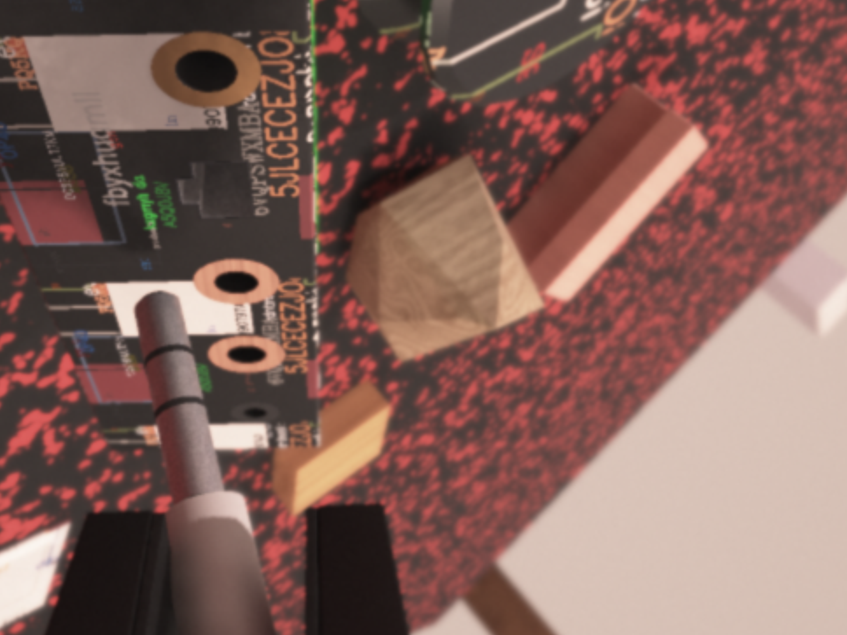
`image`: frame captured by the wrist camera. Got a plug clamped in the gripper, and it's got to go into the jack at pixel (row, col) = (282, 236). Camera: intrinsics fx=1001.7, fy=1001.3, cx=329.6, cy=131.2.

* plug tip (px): (155, 299)
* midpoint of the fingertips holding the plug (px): (240, 562)
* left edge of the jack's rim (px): (213, 281)
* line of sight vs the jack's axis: 58.8 deg
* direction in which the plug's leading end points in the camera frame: [-0.29, -0.74, 0.61]
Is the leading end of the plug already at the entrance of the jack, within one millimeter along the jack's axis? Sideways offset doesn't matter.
no
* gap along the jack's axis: 0.7 cm
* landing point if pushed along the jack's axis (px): (160, 254)
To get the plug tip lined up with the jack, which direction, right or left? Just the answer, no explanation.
right
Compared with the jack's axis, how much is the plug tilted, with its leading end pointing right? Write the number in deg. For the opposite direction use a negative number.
-15.2
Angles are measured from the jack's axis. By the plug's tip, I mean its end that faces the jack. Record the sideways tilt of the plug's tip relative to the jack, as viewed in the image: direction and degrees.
Left, 15.2°
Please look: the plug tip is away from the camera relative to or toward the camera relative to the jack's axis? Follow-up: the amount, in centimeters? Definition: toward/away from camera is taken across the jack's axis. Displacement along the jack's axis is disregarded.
toward, 0.6 cm
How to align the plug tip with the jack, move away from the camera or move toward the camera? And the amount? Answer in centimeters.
away, 0.6 cm
